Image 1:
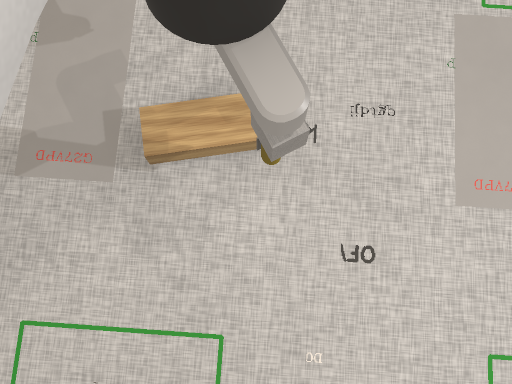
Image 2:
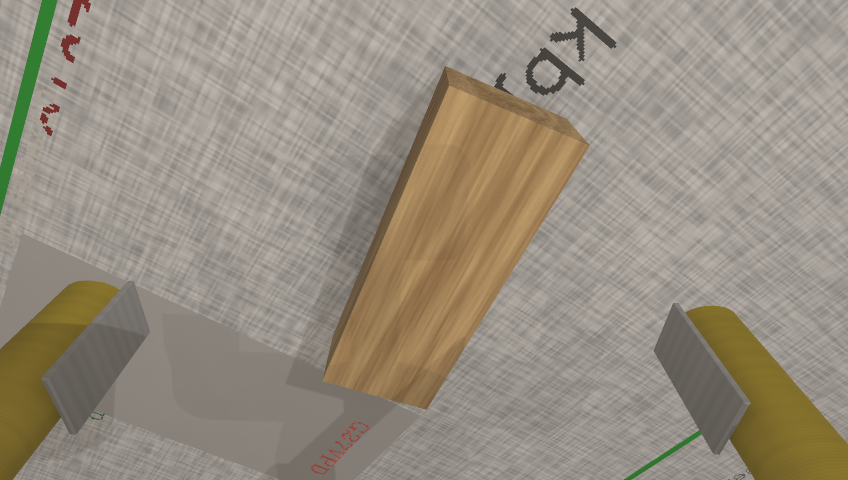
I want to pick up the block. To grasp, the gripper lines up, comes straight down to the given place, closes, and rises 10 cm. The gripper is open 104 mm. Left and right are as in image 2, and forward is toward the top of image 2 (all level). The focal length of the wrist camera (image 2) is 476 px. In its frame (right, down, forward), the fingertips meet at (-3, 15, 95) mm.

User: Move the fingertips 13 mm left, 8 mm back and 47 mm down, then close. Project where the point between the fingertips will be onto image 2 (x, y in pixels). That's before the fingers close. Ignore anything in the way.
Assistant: (366, 234)

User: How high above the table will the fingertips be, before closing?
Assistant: 14 mm

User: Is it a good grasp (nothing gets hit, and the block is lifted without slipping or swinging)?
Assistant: Yes

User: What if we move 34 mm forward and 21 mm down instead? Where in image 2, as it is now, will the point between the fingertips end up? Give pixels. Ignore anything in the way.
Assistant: (406, 120)

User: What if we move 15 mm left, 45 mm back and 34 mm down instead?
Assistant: (365, 357)
